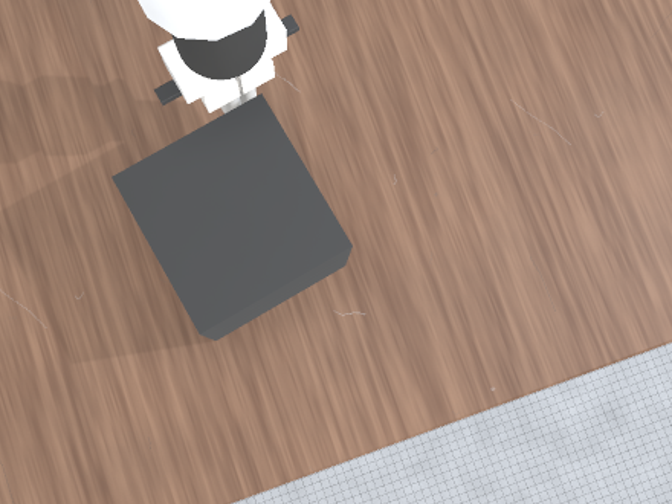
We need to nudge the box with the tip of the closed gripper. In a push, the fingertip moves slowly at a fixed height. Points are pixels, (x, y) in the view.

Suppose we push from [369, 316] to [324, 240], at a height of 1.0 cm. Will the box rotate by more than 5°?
Yes.

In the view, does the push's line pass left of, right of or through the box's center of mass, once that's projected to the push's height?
Right of it
